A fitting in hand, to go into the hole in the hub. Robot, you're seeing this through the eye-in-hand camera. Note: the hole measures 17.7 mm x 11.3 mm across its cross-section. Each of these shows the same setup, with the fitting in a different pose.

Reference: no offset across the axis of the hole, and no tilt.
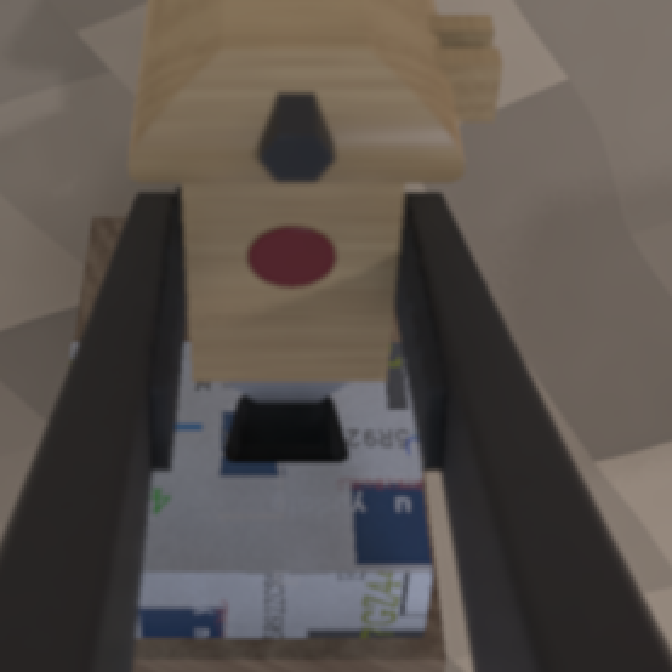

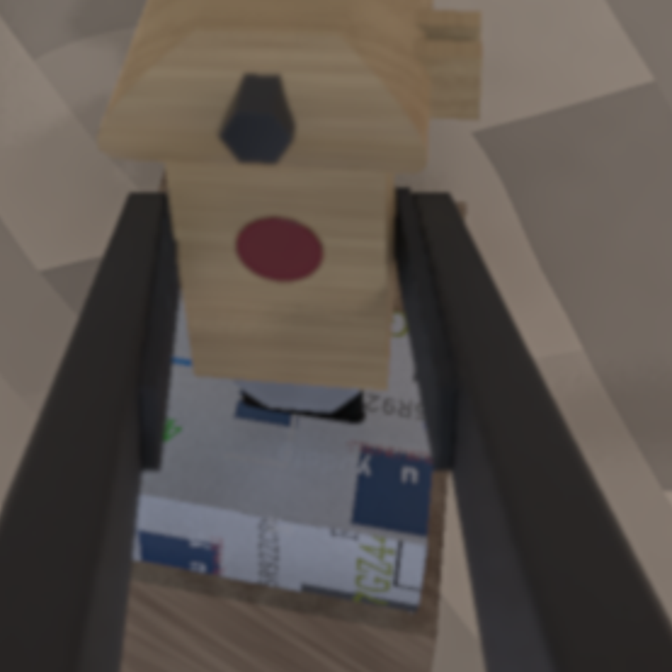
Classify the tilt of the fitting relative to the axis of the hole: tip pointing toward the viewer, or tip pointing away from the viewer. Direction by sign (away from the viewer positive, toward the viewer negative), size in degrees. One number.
-3
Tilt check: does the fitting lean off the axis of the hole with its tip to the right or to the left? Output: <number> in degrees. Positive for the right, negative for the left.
+4
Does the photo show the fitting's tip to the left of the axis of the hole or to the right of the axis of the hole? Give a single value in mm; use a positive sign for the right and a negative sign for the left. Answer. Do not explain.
-0.7
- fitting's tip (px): (302, 391)

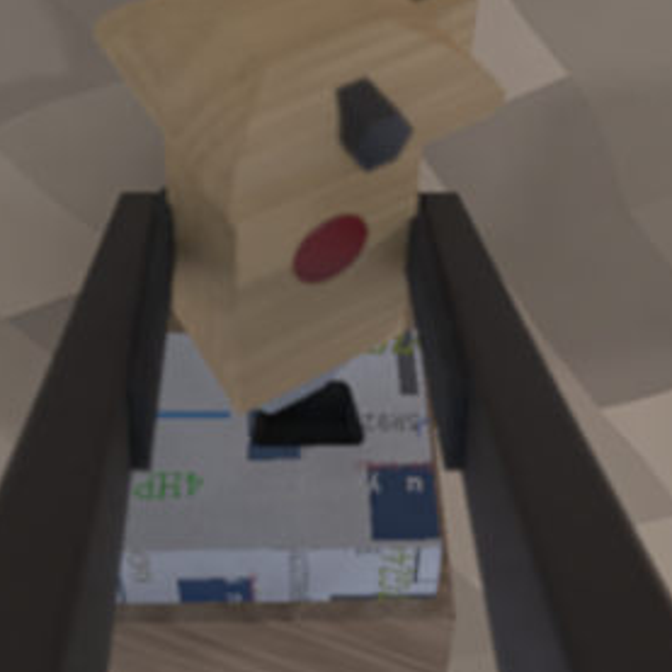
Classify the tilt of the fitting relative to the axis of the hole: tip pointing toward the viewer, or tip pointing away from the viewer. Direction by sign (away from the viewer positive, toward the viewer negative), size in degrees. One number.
-4
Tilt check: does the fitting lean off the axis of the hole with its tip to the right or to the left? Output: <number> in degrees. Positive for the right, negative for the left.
-2
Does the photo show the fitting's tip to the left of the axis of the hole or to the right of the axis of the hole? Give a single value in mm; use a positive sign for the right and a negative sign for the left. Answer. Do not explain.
-2.9
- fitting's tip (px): (286, 383)

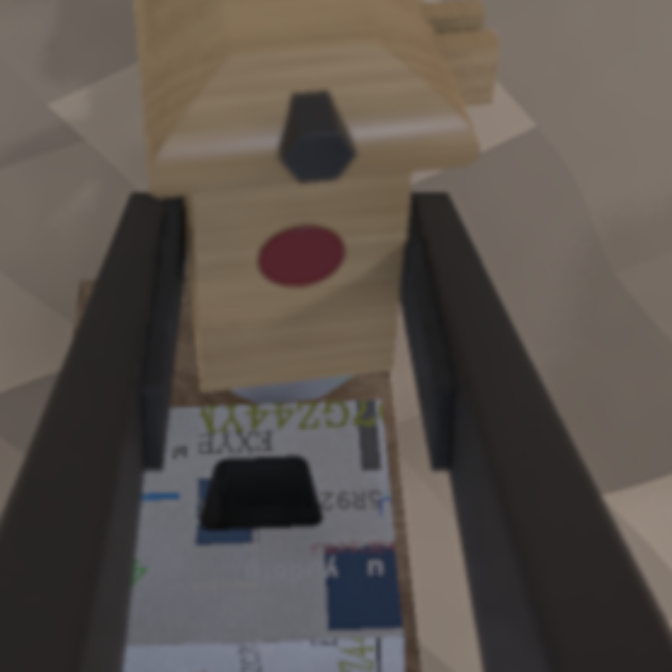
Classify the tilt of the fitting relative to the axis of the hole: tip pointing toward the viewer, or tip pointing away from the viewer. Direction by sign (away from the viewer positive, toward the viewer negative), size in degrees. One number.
+1
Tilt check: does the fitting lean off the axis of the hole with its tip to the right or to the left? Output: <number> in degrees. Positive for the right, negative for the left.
-3
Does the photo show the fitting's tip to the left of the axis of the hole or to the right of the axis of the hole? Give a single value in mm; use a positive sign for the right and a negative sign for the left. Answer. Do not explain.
+5.0
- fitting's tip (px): (286, 383)

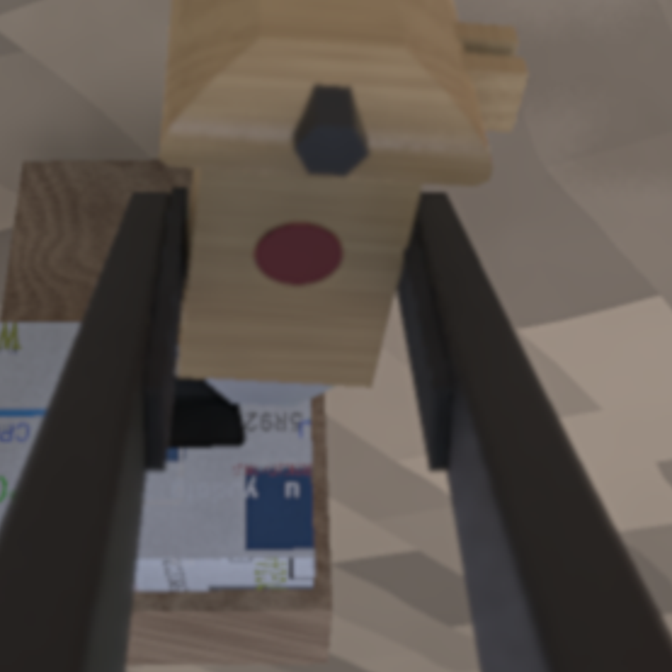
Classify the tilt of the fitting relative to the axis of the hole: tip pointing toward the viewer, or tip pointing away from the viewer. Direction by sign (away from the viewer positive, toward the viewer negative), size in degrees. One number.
-14
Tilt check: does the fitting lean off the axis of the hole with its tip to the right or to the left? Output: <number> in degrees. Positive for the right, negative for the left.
-9
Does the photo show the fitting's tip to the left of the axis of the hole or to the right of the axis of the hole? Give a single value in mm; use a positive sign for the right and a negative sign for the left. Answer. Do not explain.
+11.1
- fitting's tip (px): (263, 386)

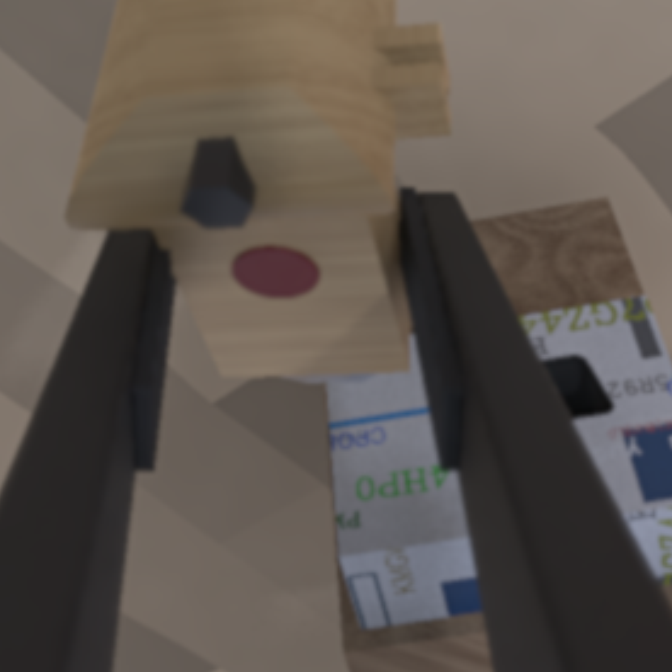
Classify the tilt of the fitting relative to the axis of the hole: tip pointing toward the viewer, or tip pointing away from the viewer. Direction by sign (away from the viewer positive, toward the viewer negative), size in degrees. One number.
+11
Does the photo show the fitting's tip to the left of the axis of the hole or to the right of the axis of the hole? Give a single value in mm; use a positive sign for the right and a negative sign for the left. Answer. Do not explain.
-28.4
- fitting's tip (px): (336, 362)

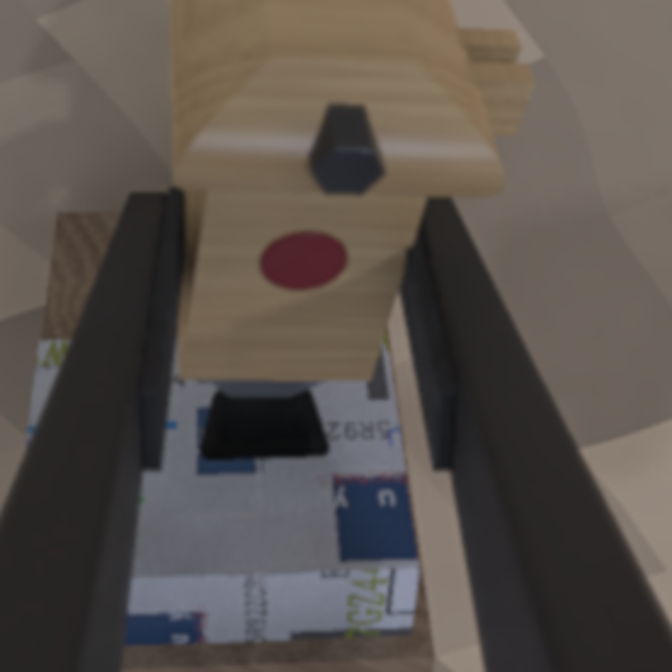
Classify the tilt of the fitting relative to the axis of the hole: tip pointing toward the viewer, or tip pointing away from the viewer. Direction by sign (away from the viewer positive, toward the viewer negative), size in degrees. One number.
+2
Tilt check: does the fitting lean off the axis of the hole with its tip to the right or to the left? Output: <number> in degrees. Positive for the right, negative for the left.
-7
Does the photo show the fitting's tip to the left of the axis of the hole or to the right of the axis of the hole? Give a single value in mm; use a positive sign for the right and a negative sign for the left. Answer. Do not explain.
-0.8
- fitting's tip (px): (257, 377)

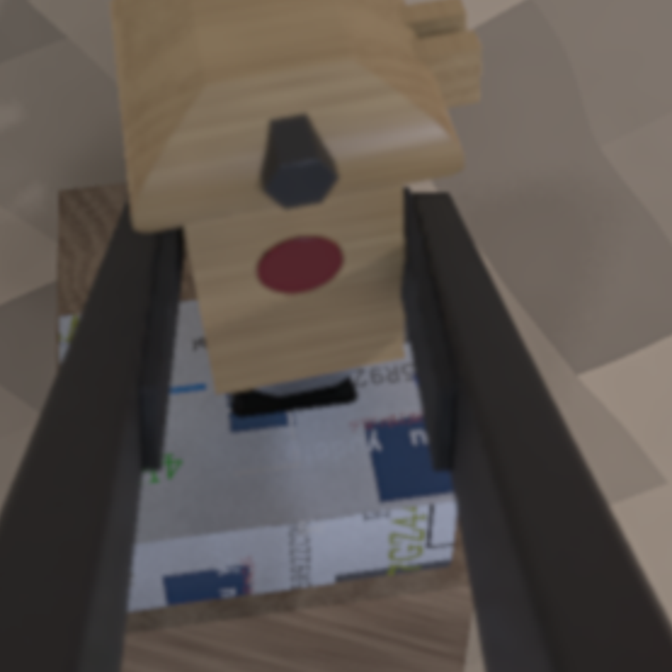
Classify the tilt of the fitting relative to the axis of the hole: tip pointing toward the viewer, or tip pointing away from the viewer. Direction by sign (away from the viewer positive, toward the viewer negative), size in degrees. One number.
+2
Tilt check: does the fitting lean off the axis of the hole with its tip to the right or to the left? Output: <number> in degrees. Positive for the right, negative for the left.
+3
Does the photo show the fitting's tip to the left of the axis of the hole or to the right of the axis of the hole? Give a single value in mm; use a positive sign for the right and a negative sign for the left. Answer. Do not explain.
+1.8
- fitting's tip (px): (303, 371)
